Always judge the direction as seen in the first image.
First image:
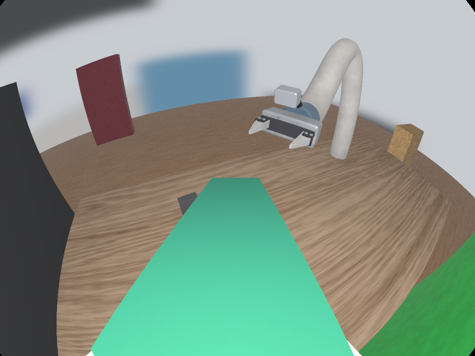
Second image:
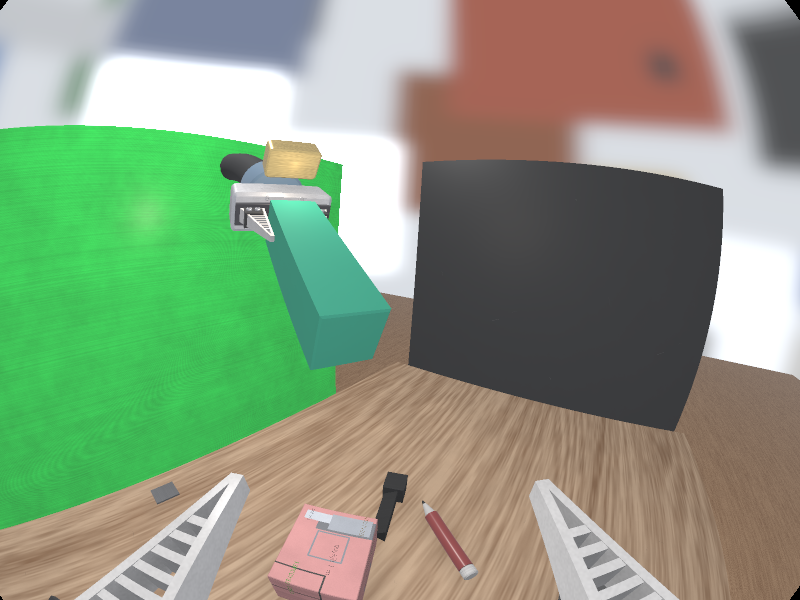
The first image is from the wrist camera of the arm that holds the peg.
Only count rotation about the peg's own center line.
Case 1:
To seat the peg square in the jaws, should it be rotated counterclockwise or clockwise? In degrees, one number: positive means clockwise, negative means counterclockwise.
0.0
